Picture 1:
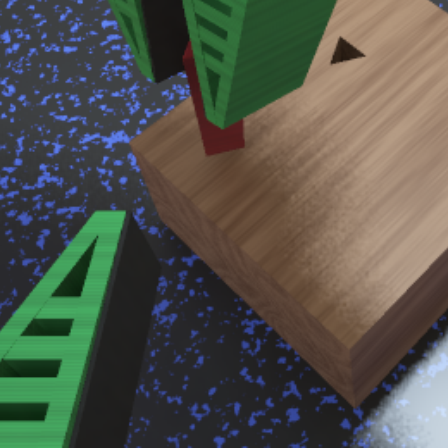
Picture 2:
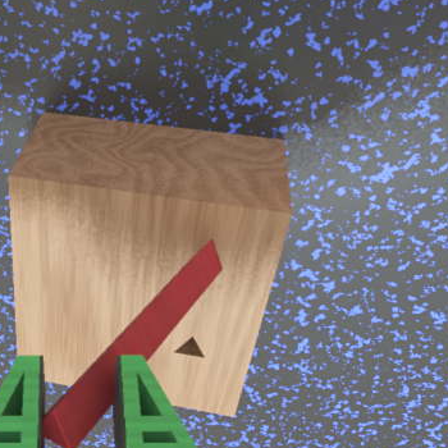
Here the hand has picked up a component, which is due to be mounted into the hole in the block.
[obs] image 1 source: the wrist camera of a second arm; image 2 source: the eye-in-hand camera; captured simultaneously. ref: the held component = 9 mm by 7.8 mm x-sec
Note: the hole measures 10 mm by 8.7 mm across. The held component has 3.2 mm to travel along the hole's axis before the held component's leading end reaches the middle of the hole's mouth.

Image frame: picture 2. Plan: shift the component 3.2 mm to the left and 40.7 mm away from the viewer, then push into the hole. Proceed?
No. Tilt the component's back end 19° to the right and 11° away from the viewer, pivoting on its leading end. Then make that move, and guide it straight in.
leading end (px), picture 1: (223, 141)
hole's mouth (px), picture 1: (345, 52)
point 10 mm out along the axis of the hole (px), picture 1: (343, 27)
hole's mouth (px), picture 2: (190, 348)
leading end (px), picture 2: (209, 254)
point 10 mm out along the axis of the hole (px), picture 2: (188, 373)
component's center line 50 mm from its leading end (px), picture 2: (122, 352)
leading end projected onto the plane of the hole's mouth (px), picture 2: (209, 247)
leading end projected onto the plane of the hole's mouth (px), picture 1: (225, 149)
